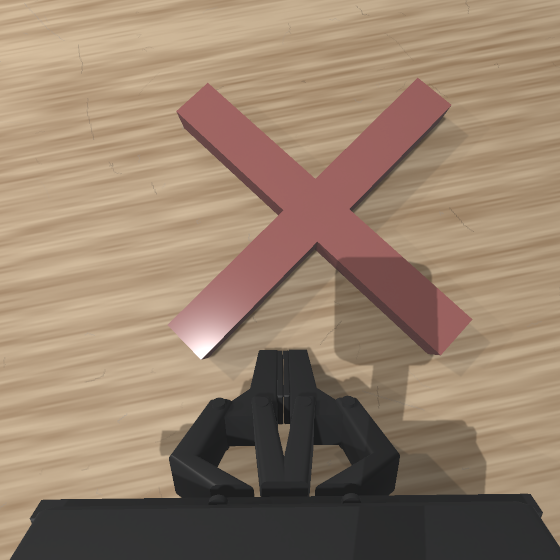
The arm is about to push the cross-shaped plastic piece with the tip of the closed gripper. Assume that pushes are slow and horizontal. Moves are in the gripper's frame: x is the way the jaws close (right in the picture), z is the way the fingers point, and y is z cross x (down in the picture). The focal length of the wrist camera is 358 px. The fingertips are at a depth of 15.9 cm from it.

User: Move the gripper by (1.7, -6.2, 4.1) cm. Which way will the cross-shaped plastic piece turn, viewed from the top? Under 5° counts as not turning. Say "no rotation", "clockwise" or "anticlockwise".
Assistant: no rotation

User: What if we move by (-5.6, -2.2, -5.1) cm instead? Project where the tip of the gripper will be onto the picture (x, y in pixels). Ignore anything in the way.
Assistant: (93, 411)

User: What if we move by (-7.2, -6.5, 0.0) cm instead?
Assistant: (86, 222)

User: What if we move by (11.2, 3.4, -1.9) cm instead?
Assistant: (544, 450)
